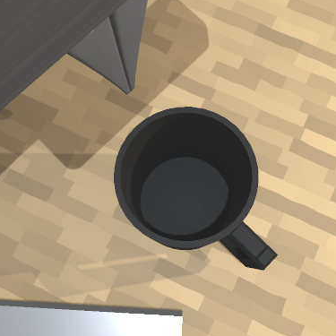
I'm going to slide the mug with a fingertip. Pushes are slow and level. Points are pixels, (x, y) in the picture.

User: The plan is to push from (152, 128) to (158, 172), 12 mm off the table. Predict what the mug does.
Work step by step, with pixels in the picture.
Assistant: In the picture, it goes mostly down.
The center of mass is at (191, 198). Projected to the push's height, it's at (191, 204).
The push's line passes left of the center of mass.
Pushing down, left of the center of mass, turns it counterclockwise.
Answer: It slides, and turns counterclockwise by about 15° (seen from above).
